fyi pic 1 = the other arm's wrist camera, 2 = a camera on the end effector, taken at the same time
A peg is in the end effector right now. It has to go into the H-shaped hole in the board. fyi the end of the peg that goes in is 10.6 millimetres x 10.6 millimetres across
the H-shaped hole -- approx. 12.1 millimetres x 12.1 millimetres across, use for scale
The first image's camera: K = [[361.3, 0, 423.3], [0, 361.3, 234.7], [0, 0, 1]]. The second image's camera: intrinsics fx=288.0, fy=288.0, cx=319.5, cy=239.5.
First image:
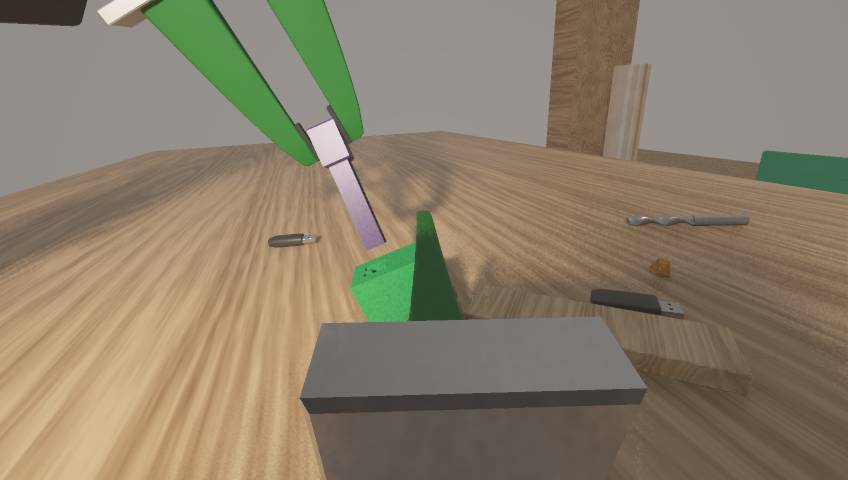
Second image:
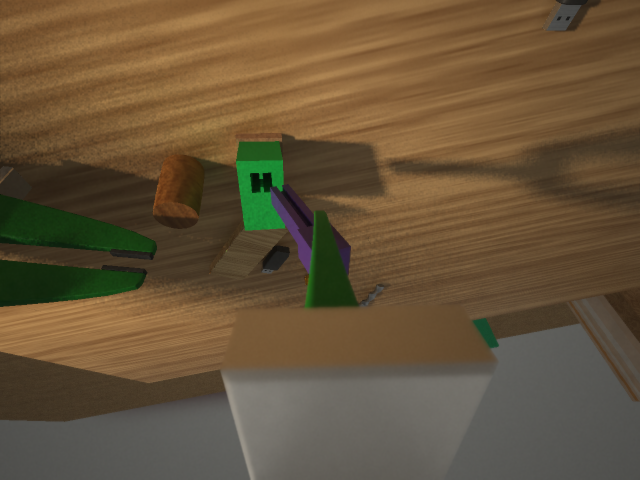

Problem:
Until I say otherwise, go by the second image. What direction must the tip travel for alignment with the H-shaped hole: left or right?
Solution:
Left
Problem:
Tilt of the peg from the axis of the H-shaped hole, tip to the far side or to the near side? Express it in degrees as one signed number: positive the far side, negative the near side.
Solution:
0
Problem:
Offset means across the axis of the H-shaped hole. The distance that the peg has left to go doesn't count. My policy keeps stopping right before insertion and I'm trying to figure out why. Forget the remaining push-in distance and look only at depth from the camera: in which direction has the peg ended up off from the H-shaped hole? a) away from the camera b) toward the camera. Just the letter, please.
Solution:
a
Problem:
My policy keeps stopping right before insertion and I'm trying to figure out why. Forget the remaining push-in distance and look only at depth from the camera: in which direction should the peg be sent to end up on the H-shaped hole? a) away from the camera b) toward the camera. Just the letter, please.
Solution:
b
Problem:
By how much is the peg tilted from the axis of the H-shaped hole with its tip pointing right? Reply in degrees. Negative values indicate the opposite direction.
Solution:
-14
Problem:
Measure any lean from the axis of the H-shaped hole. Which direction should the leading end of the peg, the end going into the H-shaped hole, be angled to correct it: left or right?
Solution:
right
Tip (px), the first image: [376, 245]
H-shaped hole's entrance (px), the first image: [375, 267]
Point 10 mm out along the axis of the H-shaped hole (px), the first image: [367, 251]
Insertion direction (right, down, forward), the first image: [0.38, 0.86, 0.34]
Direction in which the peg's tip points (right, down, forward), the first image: [0.40, 0.91, 0.11]
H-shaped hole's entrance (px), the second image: [261, 182]
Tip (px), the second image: [279, 194]
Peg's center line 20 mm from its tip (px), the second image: [291, 210]
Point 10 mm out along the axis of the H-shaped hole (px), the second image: [261, 190]
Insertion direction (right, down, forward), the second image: [-0.17, -0.57, 0.80]
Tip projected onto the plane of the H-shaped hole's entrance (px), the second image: [279, 188]
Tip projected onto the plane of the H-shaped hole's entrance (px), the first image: [382, 257]
